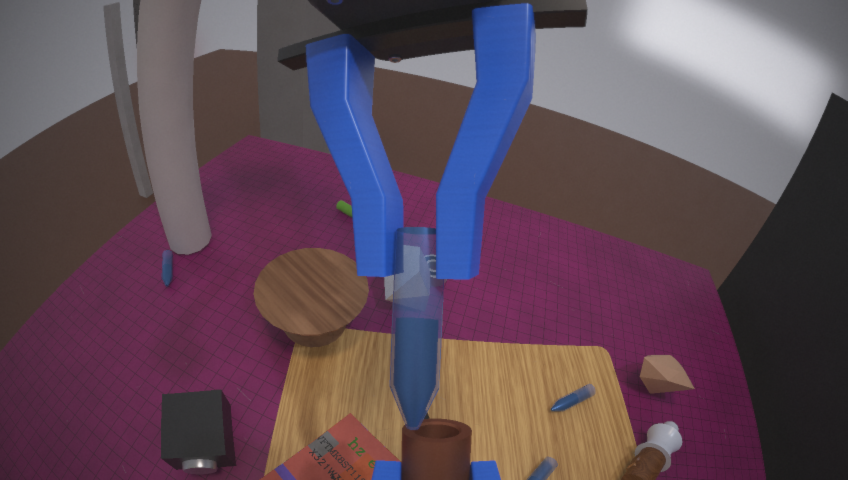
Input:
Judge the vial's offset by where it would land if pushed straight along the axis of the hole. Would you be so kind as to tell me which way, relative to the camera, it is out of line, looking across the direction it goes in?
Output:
Toward the camera
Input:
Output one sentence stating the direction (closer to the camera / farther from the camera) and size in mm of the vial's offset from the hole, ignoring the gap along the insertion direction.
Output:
The vial is 18 mm closer to the camera.
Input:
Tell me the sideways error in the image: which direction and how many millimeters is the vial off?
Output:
Left, 8 mm
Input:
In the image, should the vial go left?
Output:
No
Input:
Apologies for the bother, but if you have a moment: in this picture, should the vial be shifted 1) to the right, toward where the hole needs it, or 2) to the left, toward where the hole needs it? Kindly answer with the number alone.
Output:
1
